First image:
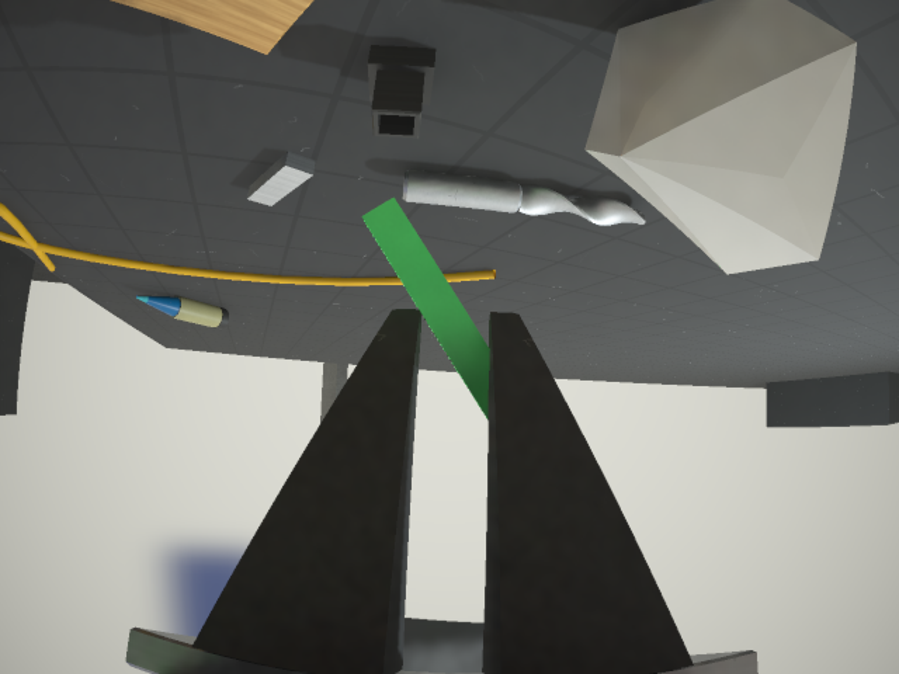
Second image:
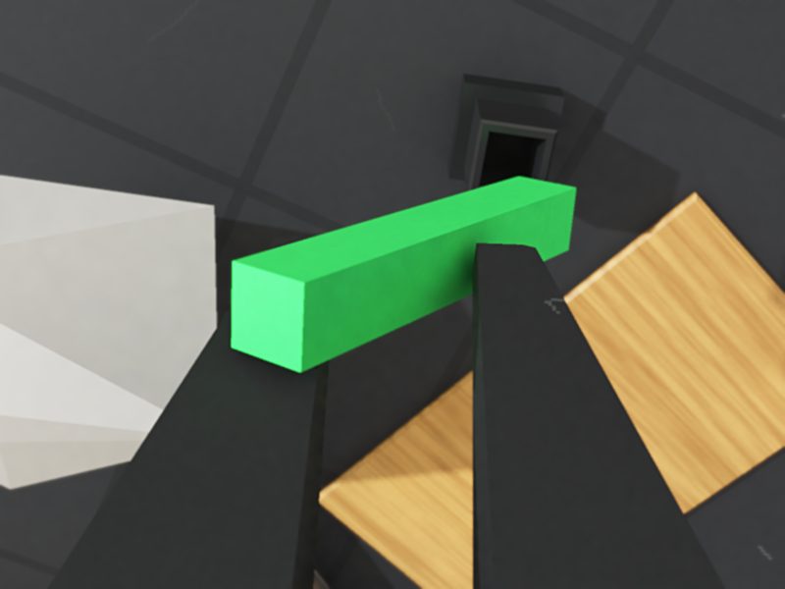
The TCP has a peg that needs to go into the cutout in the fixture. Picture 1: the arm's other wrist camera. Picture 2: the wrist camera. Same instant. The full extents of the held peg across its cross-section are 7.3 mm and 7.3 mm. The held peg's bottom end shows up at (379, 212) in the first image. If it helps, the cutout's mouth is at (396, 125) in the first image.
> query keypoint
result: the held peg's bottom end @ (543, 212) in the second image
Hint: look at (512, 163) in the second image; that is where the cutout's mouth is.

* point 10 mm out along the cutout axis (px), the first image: (392, 164)
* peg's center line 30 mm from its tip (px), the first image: (458, 337)
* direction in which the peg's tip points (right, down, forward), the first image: [-0.53, -0.85, 0.02]
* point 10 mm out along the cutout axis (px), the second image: (519, 187)
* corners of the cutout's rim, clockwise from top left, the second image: (489, 131), (546, 139), (535, 194), (478, 186)
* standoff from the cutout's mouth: 21 mm
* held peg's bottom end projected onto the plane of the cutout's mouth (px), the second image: (525, 158)
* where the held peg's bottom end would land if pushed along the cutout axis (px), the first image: (388, 127)

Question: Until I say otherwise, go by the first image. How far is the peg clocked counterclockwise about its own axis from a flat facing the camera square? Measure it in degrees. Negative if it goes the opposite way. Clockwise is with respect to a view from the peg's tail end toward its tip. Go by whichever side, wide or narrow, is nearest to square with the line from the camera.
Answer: -3

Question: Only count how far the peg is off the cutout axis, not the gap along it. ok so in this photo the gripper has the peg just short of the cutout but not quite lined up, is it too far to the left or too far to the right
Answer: too far to the left

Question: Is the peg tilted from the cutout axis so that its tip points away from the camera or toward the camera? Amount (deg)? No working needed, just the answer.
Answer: toward, 1 degree

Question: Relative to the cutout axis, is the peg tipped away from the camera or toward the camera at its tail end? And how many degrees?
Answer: away, 1 degree

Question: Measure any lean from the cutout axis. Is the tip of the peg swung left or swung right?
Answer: It's swung left.

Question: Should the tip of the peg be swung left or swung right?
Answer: It should be swung right.

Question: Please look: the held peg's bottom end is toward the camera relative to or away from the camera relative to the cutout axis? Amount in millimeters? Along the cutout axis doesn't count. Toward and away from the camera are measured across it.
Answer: away, 1 mm

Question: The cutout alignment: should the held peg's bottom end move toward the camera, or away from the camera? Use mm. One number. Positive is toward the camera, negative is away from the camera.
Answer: 1

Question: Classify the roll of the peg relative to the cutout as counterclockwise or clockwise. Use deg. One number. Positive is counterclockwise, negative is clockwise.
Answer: 6

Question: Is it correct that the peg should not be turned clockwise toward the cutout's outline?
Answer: No

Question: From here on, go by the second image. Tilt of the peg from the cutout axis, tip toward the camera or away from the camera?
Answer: away

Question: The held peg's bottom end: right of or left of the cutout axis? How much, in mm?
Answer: right, 2 mm

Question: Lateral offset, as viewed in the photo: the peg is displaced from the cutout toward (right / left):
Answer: Right
